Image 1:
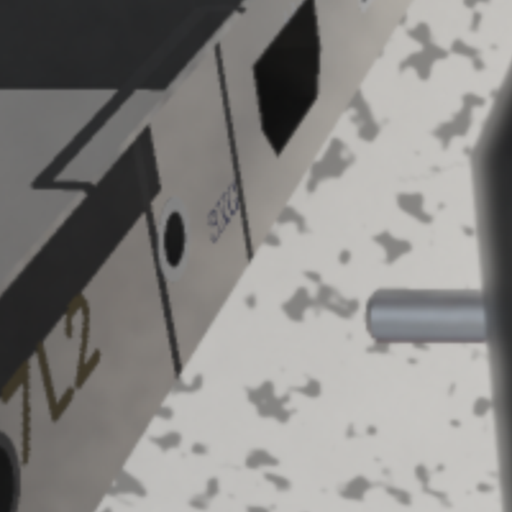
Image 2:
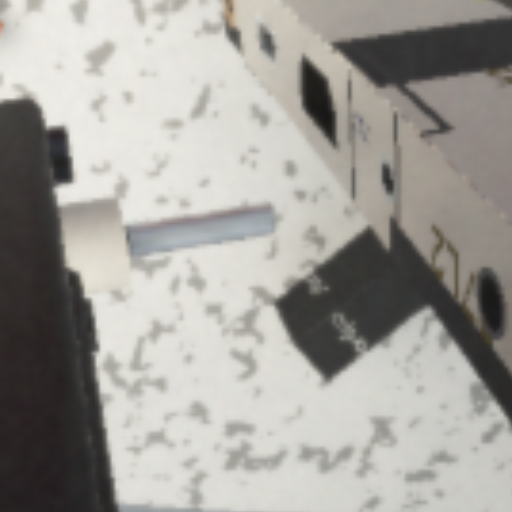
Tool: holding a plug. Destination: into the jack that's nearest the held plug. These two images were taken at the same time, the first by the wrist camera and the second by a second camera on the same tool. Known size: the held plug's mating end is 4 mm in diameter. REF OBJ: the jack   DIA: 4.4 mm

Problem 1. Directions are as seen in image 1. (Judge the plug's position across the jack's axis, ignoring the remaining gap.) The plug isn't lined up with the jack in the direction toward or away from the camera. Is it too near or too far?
Too near
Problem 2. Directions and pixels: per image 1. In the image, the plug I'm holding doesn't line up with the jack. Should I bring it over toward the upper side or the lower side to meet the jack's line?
upper
